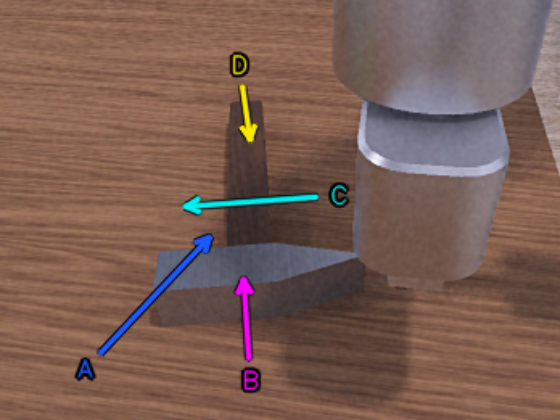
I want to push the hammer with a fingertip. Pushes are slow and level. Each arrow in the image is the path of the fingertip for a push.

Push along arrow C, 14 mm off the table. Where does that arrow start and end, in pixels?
From [316, 196] to [185, 206]

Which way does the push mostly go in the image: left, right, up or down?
left

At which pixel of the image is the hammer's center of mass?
[244, 270]

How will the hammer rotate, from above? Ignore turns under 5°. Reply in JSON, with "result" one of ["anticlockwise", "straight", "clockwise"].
{"result": "anticlockwise"}
